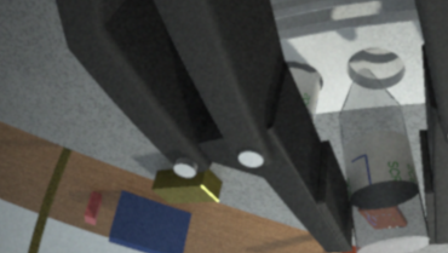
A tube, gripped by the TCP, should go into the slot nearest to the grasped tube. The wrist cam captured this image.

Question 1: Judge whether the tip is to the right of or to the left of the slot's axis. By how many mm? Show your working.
Tip at x=363, y=72, slot at x=375, y=69
Gap along the axis ≈ 8.3 mm
Pushed straight in, it lands at x=365, y=58
Its miss has a component of 11.8 px to the left
Scale that way ≈ 2.59 px/mm
Offset = 11.8 / 2.59 = 4.6 mm
So: left, 4.6 mm

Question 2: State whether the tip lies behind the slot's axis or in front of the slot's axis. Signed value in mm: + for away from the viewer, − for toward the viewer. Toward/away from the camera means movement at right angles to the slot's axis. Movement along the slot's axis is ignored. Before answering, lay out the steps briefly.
Tip at x=363, y=72, slot at x=375, y=69
Gap along the axis ≈ 8.3 mm
Pushed straight in, it lands at x=365, y=58
Its miss has a component of 10.9 px toward the viewer
Scale that way ≈ 1.85 px/mm
Offset = 10.9 / 1.85 = 5.9 mm
So: -5.9

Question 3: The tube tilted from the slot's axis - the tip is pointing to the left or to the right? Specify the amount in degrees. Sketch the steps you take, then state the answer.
Tip at x=363, y=72
50 mm back along its center line: x=385, y=198
If it were straight, that would be at x=351, y=194
The difference has a component of 33.9 px to the right
At about 3.37 px/mm, that's 33.9 / 3.37 = 10.1 mm
Its tail end leans asin(10.1 / 50) = 12° that way, so its tip points to the left
So: left, 12°

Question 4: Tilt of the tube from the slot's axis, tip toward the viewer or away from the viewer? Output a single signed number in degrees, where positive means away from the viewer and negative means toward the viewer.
-3

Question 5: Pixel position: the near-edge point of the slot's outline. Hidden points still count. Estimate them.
x=378, y=48

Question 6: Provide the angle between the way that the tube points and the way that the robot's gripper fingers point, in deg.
100°

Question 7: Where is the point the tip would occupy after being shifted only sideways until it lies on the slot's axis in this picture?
x=374, y=84
